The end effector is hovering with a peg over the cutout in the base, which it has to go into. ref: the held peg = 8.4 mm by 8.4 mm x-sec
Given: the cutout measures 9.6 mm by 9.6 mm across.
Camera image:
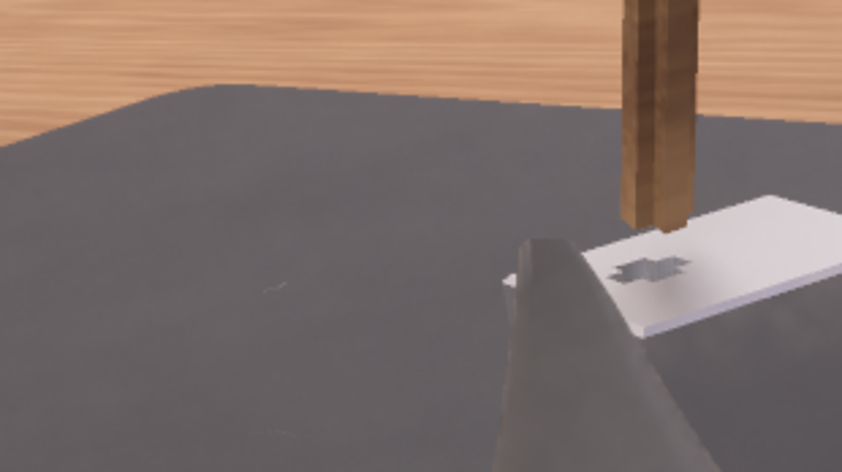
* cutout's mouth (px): (648, 269)
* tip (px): (657, 217)
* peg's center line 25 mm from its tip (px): (660, 36)
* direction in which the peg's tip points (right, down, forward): [0.00, 0.84, 0.54]
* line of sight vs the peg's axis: 59°
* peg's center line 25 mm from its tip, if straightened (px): (627, 20)
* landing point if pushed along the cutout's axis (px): (660, 242)
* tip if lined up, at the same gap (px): (644, 244)
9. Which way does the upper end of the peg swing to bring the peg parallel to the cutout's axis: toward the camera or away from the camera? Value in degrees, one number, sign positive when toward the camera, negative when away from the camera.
-16
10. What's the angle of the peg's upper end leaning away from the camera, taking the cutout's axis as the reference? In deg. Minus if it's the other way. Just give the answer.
-16
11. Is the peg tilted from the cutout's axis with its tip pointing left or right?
left
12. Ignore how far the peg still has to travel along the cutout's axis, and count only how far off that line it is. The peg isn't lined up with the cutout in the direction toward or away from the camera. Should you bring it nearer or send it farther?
Nearer
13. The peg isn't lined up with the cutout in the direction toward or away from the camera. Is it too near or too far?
Too far
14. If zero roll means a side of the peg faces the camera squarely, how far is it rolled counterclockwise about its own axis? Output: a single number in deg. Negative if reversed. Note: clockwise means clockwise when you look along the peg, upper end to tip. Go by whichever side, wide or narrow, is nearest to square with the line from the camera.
+33
